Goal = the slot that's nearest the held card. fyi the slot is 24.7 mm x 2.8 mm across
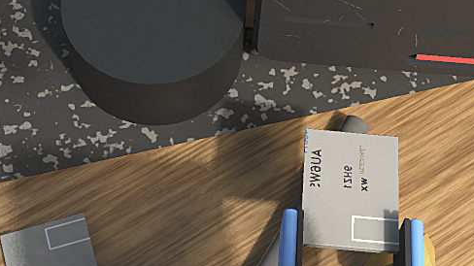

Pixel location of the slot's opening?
(328, 22)
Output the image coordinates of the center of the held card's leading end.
(351, 134)
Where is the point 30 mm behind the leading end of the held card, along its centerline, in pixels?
(349, 241)
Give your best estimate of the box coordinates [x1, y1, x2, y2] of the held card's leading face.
[305, 128, 398, 140]
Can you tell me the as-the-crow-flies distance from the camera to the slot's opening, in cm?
28.2 cm
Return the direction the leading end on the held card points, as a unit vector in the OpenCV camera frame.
[0.07, -0.84, 0.54]
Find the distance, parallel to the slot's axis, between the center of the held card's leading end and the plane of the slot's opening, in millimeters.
34.8 mm
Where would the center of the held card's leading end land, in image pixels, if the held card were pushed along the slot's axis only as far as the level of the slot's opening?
(353, 21)
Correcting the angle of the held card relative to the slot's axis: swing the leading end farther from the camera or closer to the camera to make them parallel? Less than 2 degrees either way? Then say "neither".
closer
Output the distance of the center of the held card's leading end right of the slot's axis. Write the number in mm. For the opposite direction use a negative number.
6.8
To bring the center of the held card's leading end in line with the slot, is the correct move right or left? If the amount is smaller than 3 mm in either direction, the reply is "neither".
left
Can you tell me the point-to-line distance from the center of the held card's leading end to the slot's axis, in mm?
6.9 mm
